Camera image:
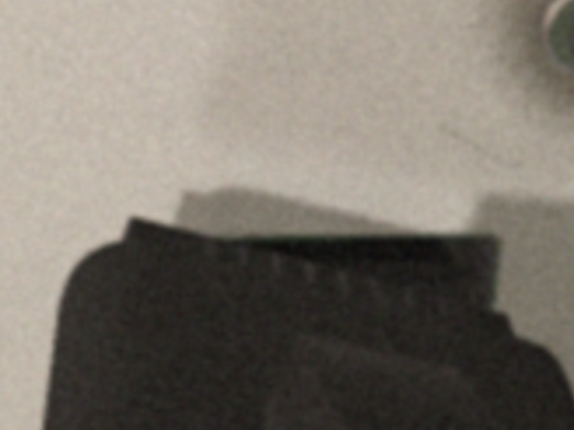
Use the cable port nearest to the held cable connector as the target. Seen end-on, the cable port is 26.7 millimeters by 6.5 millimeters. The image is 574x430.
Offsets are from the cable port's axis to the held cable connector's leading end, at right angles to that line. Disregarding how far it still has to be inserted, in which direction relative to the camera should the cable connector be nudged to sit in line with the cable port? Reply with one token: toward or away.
away
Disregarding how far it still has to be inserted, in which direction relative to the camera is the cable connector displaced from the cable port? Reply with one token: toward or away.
toward
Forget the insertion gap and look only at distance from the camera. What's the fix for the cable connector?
Move it away from the camera.
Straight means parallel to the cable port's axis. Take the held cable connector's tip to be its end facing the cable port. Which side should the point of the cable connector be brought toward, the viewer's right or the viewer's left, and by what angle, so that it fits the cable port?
The viewer's left, 3°
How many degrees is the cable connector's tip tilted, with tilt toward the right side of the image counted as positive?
3°
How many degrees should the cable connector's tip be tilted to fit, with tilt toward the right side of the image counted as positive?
-3°
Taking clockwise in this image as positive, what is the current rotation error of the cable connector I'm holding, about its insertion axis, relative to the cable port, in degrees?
+15°
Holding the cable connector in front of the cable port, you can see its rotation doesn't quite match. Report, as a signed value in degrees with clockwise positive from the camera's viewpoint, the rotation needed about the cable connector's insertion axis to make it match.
-15 degrees
